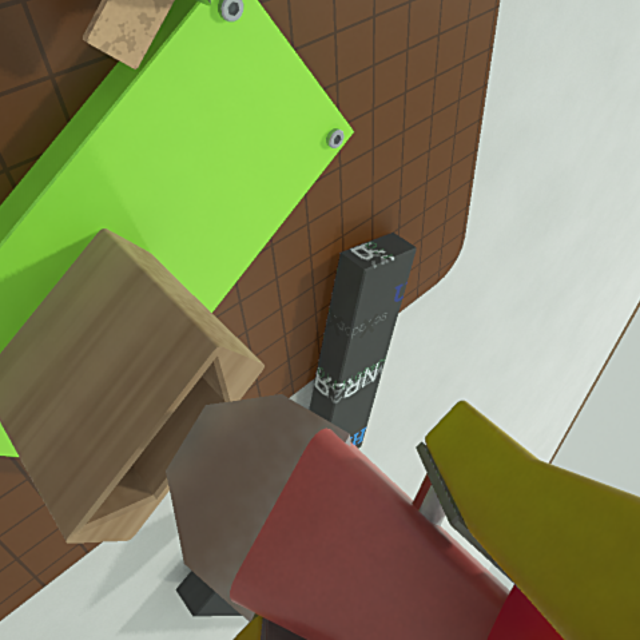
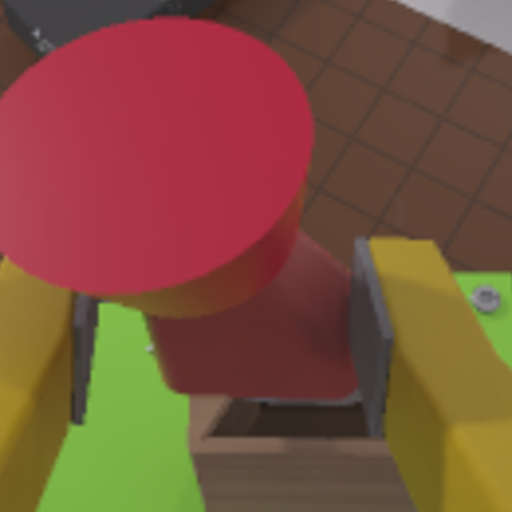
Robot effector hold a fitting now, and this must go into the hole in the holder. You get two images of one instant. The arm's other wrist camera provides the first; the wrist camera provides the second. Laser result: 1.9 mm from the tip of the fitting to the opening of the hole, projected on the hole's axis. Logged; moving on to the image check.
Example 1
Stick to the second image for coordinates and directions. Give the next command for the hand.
Swing the fitting's back end 13 degrees right, pivoting on its tip. Twist it 6 degrees counterclockwise, as seen from its back end. Move the fitting 3 mm right. Then guide it straight in.
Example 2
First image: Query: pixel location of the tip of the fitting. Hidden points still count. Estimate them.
(191, 439)
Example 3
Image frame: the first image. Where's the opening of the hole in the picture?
(172, 447)
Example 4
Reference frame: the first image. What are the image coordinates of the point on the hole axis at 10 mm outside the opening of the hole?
(204, 489)
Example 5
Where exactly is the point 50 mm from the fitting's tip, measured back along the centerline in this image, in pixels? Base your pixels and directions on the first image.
(457, 630)
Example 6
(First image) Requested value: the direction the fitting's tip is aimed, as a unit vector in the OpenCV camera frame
[-0.79, -0.30, 0.53]
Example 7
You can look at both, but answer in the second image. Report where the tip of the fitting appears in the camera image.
(304, 392)
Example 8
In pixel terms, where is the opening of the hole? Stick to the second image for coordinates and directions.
(328, 398)
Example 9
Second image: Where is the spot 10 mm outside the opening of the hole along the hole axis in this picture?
(329, 374)
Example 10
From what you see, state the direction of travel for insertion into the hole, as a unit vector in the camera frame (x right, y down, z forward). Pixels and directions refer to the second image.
[0.06, 0.56, 0.83]
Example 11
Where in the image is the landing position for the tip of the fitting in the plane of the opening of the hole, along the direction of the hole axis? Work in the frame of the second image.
(304, 396)
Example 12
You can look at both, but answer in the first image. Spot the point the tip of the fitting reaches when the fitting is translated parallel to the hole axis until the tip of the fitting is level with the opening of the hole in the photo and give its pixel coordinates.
(185, 432)
